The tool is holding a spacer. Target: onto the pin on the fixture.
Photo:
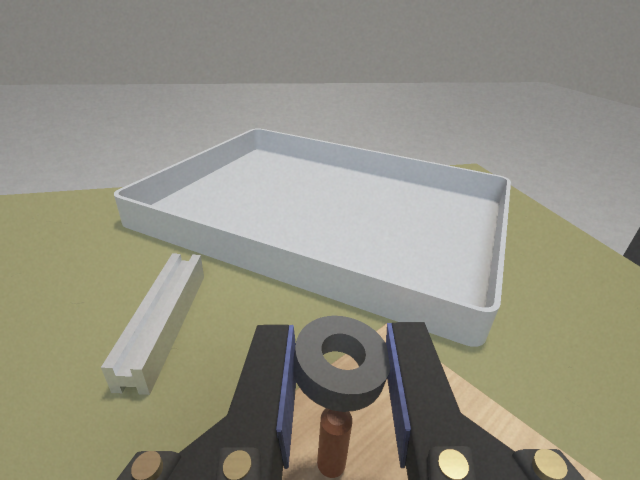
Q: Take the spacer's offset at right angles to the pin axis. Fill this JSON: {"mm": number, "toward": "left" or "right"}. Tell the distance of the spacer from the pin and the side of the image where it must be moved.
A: {"mm": 0.9, "toward": "right"}

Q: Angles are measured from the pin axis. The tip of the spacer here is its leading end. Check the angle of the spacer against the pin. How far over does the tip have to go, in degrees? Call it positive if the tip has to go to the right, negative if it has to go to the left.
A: +6°
